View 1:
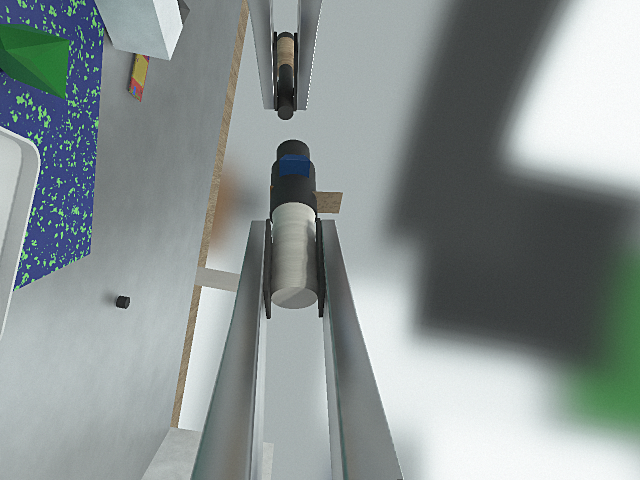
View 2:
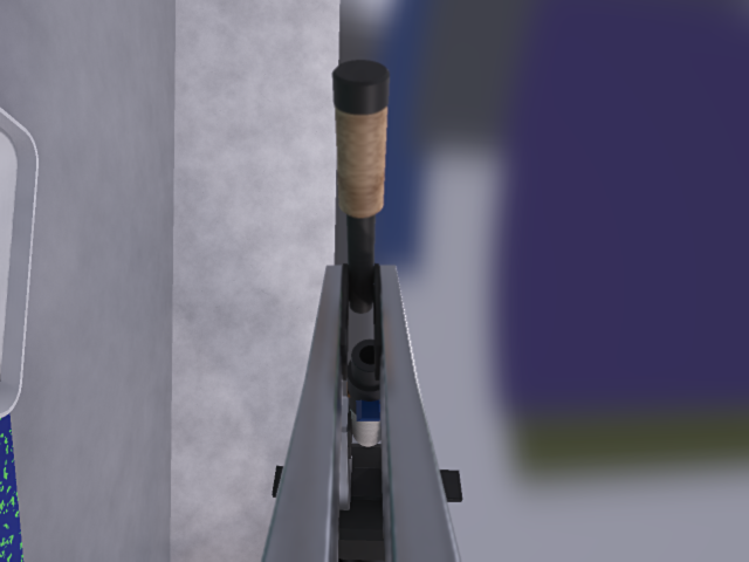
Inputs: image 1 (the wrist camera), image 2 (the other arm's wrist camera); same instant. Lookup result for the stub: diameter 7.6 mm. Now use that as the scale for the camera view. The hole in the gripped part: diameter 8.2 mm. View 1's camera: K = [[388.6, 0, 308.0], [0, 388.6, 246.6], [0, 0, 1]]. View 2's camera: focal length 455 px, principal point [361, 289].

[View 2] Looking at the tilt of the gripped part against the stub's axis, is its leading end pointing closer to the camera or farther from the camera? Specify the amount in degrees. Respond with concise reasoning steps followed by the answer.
Leading end at [370, 354]
50 mm back along its center line: [368, 413]
If it were straight, that would be at [368, 417]
The difference has a component of 4.1 px farther from the camera
At about 2.07 px/mm, that's 4.1 / 2.07 = 2.0 mm
Its back end leans asin(2.0 / 50) = 2° that way, so its leading end points closer to the camera
=> closer, 2°
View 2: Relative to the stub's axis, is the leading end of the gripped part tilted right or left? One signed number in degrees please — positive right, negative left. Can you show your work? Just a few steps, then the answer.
Leading end at [370, 354]
50 mm back along its center line: [368, 413]
If it were straight, that would be at [368, 417]
The difference has a component of 0.3 px left
At about 2.23 px/mm, that's 0.3 / 2.23 = 0.1 mm
Its back end leans asin(0.1 / 50) = 0° that way
=> 0
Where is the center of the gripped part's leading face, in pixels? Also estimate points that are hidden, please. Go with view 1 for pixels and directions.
[293, 152]
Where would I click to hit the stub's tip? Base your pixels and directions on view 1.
[285, 113]
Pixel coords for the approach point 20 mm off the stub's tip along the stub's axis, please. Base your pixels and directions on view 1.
[285, 139]
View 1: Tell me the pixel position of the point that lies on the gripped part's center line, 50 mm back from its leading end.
[293, 248]
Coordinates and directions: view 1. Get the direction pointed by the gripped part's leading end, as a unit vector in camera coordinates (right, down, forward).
[-0.03, -0.81, 0.58]
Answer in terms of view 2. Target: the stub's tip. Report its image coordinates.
[361, 304]
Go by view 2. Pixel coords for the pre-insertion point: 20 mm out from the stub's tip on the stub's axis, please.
[361, 341]
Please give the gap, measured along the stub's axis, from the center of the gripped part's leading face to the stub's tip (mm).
28.6 mm
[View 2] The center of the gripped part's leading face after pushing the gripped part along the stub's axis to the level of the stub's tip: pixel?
[371, 304]
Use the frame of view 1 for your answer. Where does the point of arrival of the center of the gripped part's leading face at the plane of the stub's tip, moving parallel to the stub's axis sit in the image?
[292, 113]
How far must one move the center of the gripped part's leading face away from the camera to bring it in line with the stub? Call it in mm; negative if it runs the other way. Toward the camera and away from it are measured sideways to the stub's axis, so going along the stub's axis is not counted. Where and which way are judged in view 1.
-0.2
